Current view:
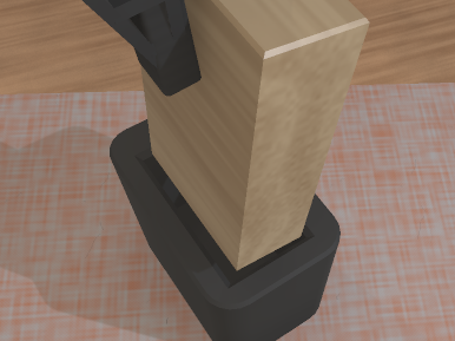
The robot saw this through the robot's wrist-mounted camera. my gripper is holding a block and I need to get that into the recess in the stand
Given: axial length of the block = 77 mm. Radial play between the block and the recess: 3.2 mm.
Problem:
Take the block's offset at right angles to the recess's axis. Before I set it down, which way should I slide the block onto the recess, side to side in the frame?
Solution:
Left

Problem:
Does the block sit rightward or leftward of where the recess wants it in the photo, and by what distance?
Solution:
Rightward, 0.8 mm

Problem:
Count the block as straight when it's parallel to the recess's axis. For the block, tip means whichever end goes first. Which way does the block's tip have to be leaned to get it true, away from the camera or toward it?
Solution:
Away

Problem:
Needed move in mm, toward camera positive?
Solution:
-6.0 mm

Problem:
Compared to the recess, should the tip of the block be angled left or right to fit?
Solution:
Right.

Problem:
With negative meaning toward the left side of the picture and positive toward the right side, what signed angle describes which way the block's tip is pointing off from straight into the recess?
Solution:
-6°

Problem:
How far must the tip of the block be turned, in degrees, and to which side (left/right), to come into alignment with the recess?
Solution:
6 degrees, right
